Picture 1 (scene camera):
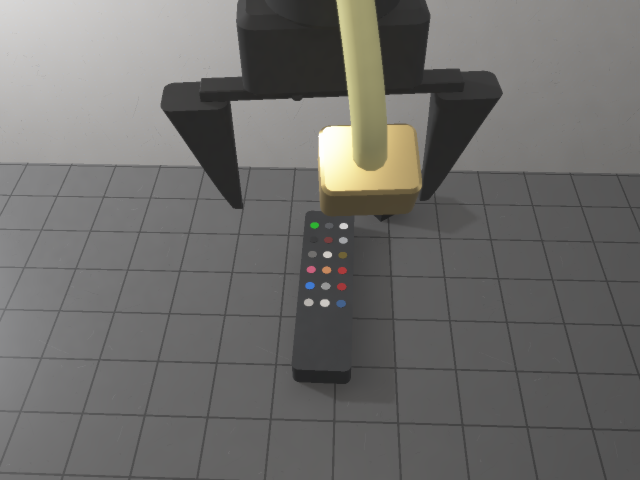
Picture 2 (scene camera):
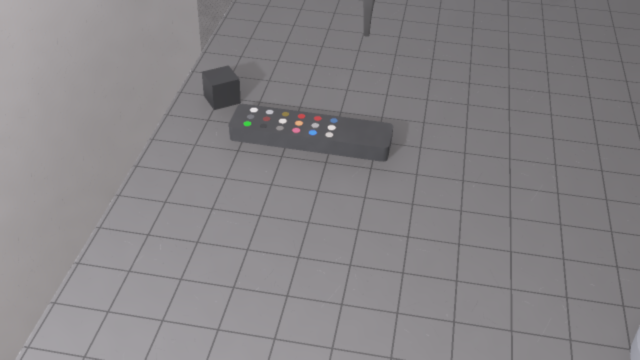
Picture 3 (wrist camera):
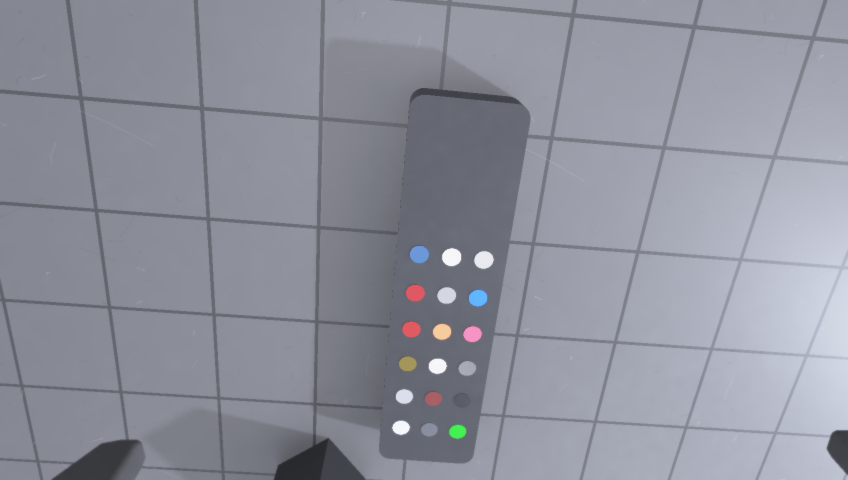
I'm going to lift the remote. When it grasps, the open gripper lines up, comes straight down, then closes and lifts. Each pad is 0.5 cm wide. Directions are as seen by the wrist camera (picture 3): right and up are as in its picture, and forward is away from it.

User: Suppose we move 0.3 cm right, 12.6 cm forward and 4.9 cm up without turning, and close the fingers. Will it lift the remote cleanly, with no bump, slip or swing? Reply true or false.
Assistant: true
